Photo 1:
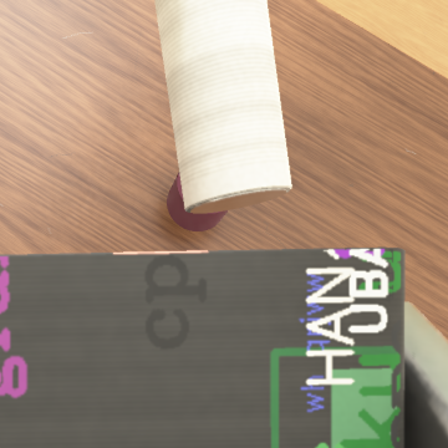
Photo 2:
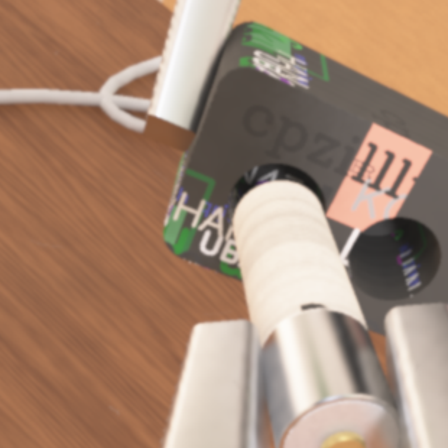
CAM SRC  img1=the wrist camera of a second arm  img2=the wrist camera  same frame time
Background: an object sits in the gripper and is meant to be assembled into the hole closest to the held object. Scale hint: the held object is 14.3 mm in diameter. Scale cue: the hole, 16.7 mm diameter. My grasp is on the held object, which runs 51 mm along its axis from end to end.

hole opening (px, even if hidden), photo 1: [227, 269]
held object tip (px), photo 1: [237, 202]
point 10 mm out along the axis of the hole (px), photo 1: [227, 198]
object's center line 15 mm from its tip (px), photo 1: [222, 93]
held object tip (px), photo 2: [278, 222]
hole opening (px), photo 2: [277, 211]
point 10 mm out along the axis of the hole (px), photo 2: [277, 239]
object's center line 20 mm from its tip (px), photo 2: [298, 293]
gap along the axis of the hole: 8.9 mm
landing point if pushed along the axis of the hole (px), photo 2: [278, 198]
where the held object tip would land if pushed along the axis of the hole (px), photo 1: [237, 267]

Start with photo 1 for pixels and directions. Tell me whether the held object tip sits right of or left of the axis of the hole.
right

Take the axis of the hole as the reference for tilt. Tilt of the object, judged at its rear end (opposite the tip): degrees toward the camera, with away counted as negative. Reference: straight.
3°

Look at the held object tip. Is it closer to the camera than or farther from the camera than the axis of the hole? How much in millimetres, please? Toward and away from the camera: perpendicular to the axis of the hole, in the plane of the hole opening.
1.9 mm closer

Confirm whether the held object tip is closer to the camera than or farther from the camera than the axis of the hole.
closer
